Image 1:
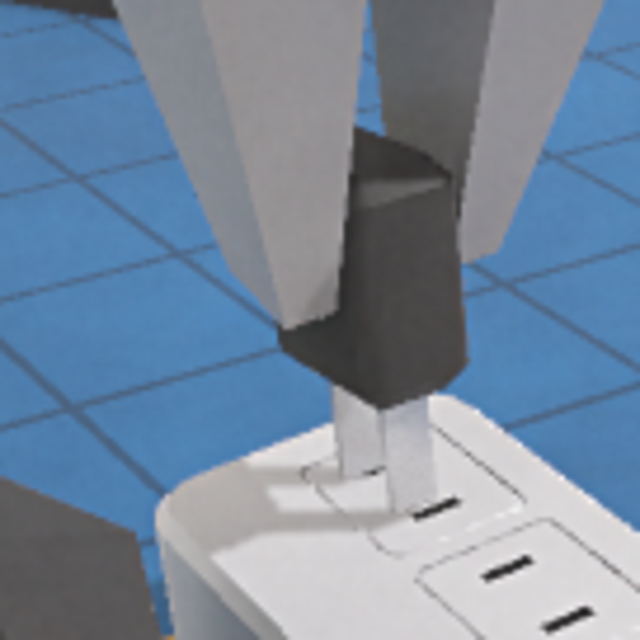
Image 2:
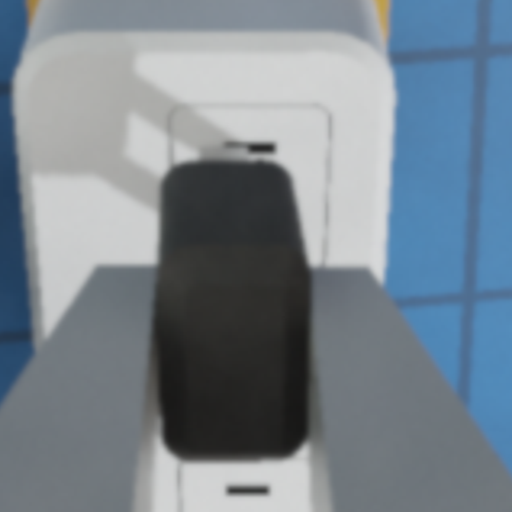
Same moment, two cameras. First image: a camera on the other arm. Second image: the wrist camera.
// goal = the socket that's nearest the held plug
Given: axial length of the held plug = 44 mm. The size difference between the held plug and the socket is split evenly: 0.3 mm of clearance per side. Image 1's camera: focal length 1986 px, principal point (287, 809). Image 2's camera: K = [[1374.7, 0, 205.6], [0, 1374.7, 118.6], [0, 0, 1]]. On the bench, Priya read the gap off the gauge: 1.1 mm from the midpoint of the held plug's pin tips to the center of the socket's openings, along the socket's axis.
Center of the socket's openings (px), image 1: (410, 486)
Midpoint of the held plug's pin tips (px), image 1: (388, 489)
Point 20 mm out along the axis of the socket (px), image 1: (400, 348)
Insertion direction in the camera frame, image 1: [0.10, 0.74, 0.67]
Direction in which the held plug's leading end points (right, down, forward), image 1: [0.14, 0.81, 0.57]
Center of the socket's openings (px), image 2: (249, 190)
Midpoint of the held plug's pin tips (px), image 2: (223, 196)
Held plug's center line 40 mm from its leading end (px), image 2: (233, 353)
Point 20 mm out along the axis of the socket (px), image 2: (251, 277)
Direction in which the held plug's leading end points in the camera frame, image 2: [-0.02, -0.35, 0.94]
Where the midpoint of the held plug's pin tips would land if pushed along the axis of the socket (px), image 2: (223, 192)
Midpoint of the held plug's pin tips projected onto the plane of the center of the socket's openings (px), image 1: (388, 496)

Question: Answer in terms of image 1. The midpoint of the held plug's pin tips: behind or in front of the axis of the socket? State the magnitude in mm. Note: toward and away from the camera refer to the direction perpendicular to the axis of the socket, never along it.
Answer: In front, 1.8 mm

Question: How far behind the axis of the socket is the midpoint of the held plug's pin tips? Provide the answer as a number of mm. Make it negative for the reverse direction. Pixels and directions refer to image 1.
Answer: -1.8

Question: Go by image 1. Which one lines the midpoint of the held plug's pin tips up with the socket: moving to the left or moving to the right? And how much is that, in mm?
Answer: Right, 2.9 mm

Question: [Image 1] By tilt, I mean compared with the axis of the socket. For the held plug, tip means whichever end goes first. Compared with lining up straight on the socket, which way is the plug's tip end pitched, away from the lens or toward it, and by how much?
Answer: Toward the lens, 7°

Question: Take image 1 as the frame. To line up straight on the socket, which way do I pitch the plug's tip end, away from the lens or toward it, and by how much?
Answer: Away from the lens, 7°

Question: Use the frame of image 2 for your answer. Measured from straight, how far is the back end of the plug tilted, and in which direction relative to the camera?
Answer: 7°, toward the camera

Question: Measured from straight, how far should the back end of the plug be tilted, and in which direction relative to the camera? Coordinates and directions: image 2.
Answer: 7°, away from the camera
